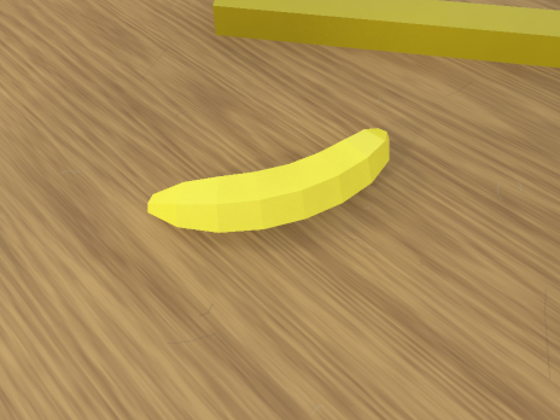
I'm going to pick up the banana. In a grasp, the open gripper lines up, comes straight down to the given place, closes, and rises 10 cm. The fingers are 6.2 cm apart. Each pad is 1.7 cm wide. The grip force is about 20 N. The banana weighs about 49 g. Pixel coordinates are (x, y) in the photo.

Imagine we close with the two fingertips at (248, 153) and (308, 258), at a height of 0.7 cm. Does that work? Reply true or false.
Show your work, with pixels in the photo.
Way in: clear.
The fingers overlap it by 1.7 cm from their tips.
Width at the pads: 3.0 cm
Once gripped, the pads press on it head-on.
Weight: about 49 g
Center of mass: (288, 185), 0.7 cm horizontally from the middle of where it's gripped
The pads can hold that.
Answer: true
